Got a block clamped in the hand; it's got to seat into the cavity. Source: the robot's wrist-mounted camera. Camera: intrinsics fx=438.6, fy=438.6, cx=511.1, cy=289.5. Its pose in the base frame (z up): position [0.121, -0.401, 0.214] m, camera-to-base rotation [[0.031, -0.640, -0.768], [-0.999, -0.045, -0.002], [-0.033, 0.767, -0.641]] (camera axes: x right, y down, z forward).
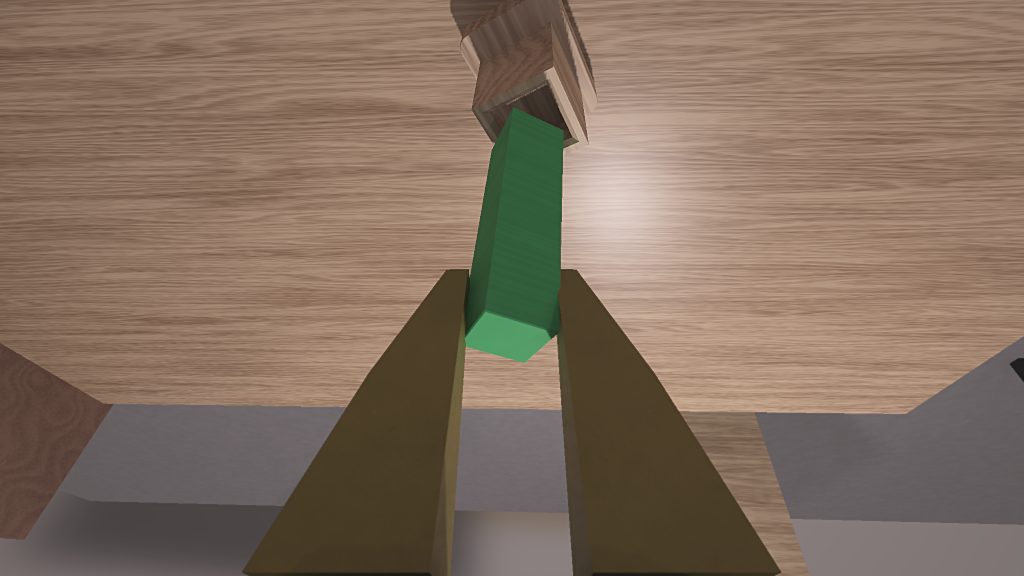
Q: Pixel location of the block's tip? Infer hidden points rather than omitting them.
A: (526, 140)

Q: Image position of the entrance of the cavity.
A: (531, 127)

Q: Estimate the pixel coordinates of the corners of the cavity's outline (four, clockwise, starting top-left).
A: (489, 115), (546, 85), (572, 139), (518, 163)

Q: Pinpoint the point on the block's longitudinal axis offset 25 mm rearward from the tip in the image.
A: (522, 182)

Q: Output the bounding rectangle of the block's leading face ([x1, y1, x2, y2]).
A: [491, 106, 563, 169]

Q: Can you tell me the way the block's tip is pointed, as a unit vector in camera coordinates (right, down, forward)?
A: [0.08, -0.81, 0.58]

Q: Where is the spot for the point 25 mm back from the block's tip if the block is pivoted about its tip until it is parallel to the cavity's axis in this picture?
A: (525, 178)

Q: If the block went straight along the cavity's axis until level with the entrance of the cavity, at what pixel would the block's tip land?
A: (526, 135)

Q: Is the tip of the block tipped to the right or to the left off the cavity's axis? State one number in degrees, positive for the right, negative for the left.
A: 3

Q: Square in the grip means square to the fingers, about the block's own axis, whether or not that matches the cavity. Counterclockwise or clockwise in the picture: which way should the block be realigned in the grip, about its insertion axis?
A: counterclockwise

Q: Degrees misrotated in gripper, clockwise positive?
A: +24°

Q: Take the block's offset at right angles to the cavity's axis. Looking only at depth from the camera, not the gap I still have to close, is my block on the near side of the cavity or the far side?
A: It's on the far side.

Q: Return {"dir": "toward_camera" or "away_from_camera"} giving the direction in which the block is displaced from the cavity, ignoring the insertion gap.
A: {"dir": "away_from_camera"}

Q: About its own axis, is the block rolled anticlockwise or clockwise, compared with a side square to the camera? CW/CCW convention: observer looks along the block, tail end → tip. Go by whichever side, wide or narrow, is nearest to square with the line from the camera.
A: clockwise

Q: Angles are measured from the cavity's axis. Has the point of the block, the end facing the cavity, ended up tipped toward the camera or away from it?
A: Toward the camera

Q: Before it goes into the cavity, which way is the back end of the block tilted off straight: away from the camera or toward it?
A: The back end is tilted 4° away from the camera.

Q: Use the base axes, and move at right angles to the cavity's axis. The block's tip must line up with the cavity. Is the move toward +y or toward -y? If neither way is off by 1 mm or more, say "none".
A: -y

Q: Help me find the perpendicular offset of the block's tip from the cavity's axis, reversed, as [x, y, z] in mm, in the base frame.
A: [3.4, -1.8, 0.0]

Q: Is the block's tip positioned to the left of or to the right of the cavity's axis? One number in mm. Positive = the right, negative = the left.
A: -2

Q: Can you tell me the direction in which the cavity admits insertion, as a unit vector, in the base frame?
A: [0.00, 0.00, -1.00]

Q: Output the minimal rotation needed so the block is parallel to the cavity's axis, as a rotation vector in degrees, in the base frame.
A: [3, 4, 0]

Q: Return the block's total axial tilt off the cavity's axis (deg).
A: 5
